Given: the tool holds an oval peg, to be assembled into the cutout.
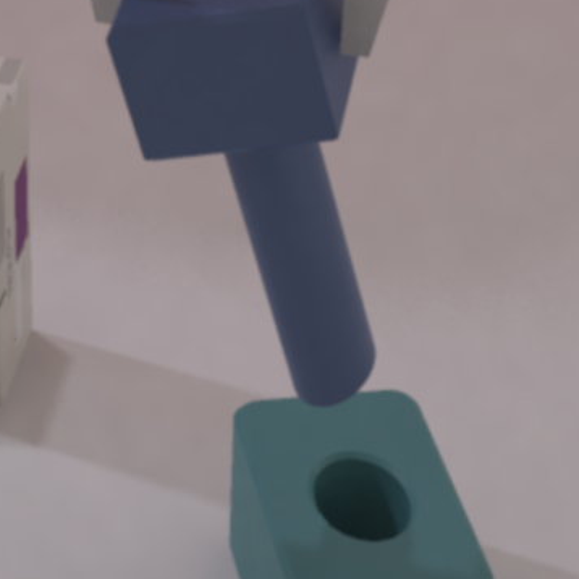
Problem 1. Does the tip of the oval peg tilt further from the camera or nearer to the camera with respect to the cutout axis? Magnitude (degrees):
5 degrees further
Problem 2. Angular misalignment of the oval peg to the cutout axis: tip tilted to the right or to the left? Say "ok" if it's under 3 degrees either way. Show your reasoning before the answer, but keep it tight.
Tip at [334, 364]
50 mm back along its center line: [256, 93]
If it were straight, that would be at [351, 73]
The difference has a component of 92.5 px to the left
At about 7.04 px/mm, that's 92.5 / 7.04 = 13.1 mm
Its top leans asin(13.1 / 50) = 15° that way, so its tip points to the right
Final answer: right
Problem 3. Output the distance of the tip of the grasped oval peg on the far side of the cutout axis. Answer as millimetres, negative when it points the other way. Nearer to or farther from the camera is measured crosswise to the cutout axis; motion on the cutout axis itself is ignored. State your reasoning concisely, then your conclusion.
Tip at [334, 364], cutout at [362, 495]
Gap along the axis ≈ 26.0 mm
Pushed straight in, it lands at [326, 501]
Its miss has a component of 8.6 px nearer to the camera
Scale that way ≈ 3.78 px/mm
Offset = 8.6 / 3.78 = 2.3 mm
Final answer: -2.3
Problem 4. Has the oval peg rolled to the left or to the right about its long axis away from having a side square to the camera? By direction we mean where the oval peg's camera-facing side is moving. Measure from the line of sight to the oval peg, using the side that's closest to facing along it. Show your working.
Across its tip, its midline runs from [293, 368] to [374, 361]
Square to the camera, that would run from [293, 376] to [374, 353]
So it's rolled about 18° to the left
Final answer: left
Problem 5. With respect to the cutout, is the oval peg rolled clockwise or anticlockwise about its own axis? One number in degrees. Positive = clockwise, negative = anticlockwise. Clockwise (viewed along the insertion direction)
21
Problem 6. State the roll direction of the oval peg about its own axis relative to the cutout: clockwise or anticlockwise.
clockwise
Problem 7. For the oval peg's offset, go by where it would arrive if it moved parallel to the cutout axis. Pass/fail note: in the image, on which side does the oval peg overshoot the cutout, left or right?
Left
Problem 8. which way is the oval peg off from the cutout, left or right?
left
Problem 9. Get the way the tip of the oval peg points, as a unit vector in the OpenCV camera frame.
[0.27, 0.80, 0.54]
